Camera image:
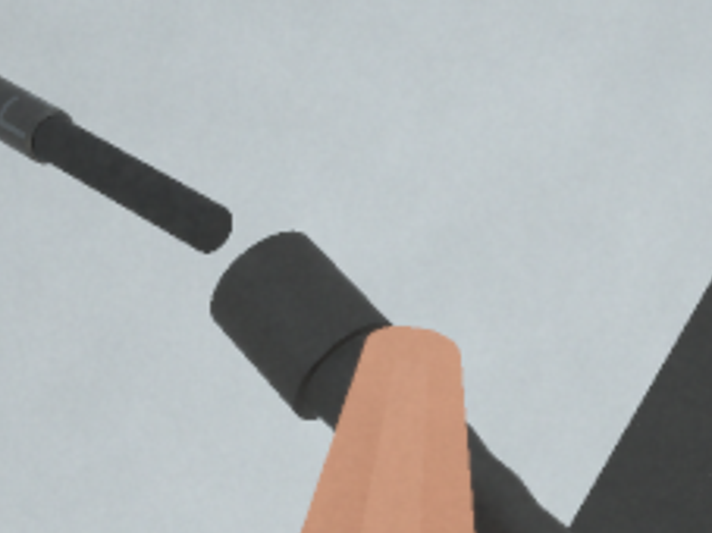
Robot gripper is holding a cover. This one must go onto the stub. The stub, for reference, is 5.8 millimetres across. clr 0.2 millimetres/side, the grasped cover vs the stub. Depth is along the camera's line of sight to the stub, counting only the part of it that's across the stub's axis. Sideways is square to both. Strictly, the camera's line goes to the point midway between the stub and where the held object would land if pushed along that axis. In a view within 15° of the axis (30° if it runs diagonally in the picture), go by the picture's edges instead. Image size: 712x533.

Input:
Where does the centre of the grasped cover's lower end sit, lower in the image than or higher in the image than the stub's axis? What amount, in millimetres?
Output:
2.0 mm lower

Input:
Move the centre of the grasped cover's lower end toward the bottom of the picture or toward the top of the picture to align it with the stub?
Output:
up

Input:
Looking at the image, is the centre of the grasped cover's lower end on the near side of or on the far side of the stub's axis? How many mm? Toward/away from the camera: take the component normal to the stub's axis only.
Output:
3.0 mm to the near side

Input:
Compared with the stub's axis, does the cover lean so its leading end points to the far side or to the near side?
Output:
near side

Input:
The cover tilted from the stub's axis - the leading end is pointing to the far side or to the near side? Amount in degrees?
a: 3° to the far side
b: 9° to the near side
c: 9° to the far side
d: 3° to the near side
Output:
b

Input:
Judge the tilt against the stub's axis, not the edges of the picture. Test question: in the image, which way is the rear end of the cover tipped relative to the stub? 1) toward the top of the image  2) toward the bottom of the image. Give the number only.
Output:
2

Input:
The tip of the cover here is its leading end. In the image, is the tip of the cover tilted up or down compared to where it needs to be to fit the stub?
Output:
up

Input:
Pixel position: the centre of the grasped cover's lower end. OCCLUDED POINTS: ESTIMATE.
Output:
(261, 278)

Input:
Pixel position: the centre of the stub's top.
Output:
(215, 231)

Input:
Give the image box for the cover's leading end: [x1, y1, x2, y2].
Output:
[208, 229, 311, 325]

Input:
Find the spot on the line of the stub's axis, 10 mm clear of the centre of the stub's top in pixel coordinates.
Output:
(274, 264)

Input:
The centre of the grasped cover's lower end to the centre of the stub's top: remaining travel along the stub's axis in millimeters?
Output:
12.0 mm

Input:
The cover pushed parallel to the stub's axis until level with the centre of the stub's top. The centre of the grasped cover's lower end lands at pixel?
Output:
(189, 236)
